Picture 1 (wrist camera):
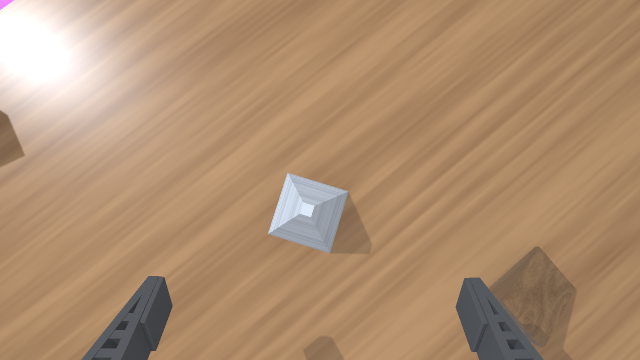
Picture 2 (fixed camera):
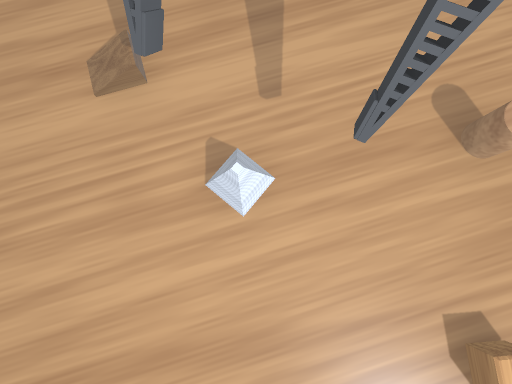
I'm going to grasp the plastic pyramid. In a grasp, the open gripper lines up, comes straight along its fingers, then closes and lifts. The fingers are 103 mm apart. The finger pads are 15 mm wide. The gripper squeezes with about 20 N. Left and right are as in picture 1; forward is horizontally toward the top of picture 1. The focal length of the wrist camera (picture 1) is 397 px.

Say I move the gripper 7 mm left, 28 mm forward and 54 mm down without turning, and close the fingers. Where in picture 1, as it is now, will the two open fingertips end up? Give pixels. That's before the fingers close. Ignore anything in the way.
(198, 216) and (405, 217)

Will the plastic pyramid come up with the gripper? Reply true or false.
true
